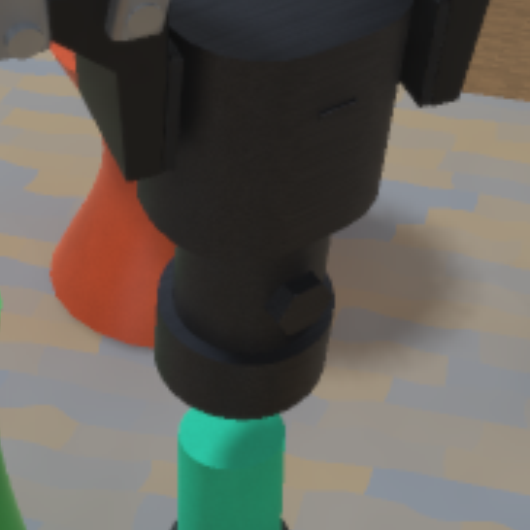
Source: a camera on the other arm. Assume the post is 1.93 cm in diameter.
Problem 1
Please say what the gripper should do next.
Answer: Swing the held piece's upper end 3 degrees left and 11 degrees away from the camera, pivoting on its leading end. Move the held piece 1.1 mm left and 2.0 mm away from the camera. Then slide it straight on.
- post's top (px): [232, 430]
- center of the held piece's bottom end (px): [240, 350]
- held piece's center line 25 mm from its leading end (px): [251, 250]
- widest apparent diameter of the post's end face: 107 px
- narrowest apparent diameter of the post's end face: 75 px
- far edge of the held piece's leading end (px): [242, 285]
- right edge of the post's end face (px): [285, 430]
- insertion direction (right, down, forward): [-0.06, 0.89, 0.45]
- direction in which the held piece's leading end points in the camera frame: [-0.13, 0.79, 0.60]
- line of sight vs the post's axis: 47 degrees
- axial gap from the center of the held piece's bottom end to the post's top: 20.1 mm
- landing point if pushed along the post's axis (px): [237, 438]
